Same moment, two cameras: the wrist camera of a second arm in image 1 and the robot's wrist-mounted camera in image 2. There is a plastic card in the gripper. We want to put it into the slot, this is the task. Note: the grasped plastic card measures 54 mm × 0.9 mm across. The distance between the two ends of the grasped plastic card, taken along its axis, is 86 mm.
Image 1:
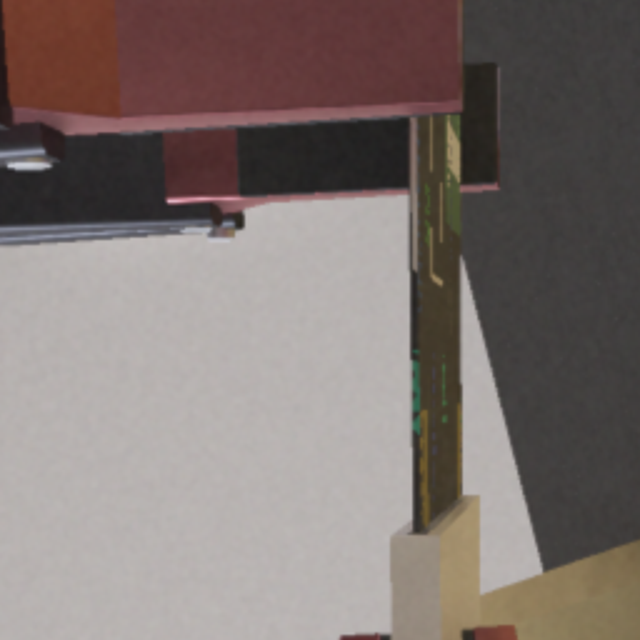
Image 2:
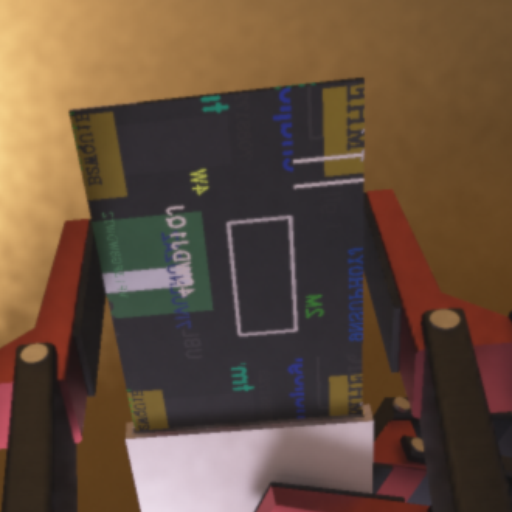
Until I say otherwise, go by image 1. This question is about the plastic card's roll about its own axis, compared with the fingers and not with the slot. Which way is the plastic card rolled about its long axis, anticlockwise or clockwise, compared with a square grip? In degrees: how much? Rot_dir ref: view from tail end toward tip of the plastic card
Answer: 0°

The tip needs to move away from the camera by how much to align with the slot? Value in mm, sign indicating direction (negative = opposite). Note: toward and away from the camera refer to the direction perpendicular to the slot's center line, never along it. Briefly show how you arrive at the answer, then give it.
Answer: Image 1: tip at (441, 511), slot at (441, 512)
Image 2: tip at (247, 421), slot at (247, 421)
Let g be the gap along the axis, d the offset away from image 1's camera, and s the offset to the right in image 1
s ≈ 0.0 mm
In image 1 it looks 0.1 mm out along the axis: 1.0 g + 0.09 d = 0.1
In image 2 it looks 0.0 mm across the axis (right is positive): -1.0 d - 0.08 s = 0.0
Solving: g = 0.1 mm, d = 0.0 mm
Answer: 0.0

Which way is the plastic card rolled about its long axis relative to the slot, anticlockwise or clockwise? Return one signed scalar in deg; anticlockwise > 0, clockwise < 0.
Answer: 0

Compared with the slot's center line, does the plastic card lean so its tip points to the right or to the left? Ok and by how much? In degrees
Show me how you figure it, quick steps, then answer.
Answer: Tip at (441, 511)
30 mm back along its center line: (438, 266)
If it were straight, that would be at (438, 266)
The difference has a component of 0.0 px to the right
At about 8.17 px/mm, that's 0.0 / 8.17 = 0.0 mm
Its tail end leans asin(0.0 / 30) = 0° that way
Answer: 0°
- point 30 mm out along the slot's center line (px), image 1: (438, 267)
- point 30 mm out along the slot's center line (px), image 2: (237, 327)
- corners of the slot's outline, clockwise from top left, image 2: (135, 427), (361, 410), (362, 416), (134, 433)
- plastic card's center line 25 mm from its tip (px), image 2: (239, 343)
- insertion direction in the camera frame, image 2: [0.13, 0.80, 0.59]
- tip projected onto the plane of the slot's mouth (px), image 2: (247, 421)
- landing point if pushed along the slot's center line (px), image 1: (441, 512)
